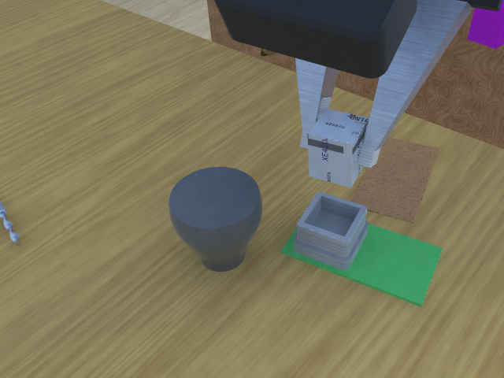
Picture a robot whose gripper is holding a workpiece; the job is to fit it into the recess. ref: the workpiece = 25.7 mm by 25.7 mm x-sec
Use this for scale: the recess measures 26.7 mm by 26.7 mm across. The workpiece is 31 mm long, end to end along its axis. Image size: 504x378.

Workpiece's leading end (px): [338, 168]
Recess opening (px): [332, 215]
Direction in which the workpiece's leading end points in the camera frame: [0.10, 0.73, 0.67]
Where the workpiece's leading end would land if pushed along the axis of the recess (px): [335, 208]
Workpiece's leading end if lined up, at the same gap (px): [335, 175]

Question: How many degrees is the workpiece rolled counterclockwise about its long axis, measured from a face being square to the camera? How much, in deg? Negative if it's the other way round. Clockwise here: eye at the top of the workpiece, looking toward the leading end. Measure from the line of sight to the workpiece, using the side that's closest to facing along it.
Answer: -22

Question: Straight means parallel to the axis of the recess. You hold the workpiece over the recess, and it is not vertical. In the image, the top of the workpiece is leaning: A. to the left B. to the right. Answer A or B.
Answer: A

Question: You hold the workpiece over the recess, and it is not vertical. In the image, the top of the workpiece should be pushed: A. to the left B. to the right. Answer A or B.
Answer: B

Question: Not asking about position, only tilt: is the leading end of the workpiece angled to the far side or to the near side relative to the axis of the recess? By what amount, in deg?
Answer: Far side, 1°

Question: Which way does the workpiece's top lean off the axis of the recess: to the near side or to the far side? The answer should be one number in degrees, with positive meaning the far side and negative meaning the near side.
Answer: -1

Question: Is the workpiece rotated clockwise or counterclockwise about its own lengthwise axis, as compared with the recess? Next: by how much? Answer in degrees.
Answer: 0°

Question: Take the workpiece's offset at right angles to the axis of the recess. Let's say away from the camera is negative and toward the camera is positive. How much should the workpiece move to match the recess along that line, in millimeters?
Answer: +6.1 mm

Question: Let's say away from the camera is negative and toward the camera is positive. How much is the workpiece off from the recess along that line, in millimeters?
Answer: -6.1 mm
